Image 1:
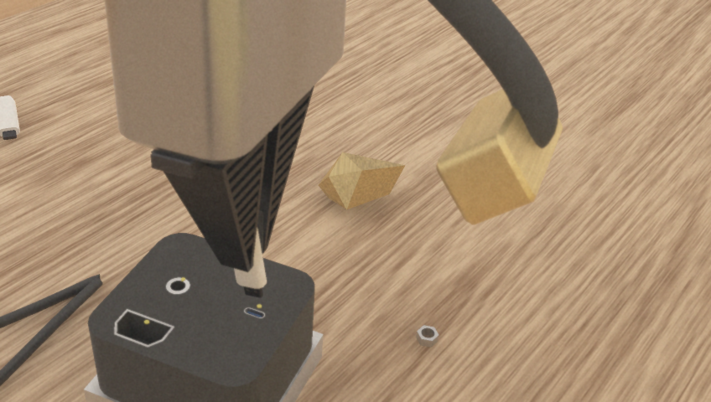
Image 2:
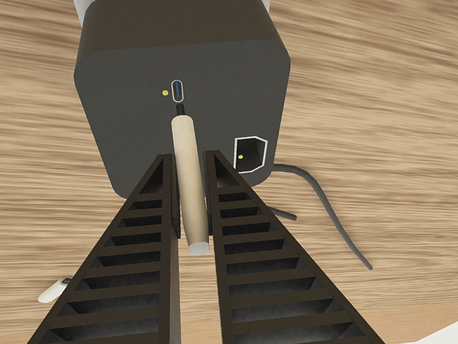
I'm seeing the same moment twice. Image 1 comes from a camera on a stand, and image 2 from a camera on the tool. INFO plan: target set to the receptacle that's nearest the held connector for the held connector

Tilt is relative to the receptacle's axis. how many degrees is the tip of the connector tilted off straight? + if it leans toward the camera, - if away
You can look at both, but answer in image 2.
+8°
